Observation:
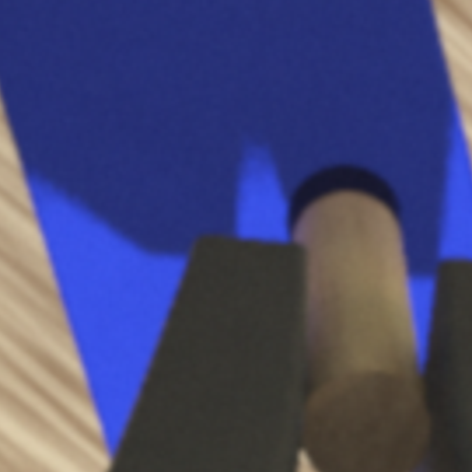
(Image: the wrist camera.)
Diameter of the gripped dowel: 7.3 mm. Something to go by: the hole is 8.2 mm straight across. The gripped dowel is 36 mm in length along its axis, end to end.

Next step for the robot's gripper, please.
It's lined up and straight, so guide it straight in.
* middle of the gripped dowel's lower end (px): [346, 244]
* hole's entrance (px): [344, 221]
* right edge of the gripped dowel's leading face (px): [400, 241]
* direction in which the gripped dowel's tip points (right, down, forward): [-0.05, -0.33, 0.94]
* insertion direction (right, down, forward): [-0.04, -0.34, 0.94]
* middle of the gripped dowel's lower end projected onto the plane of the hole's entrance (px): [345, 221]
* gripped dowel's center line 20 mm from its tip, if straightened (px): [352, 339]
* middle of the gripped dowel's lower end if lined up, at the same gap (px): [345, 244]
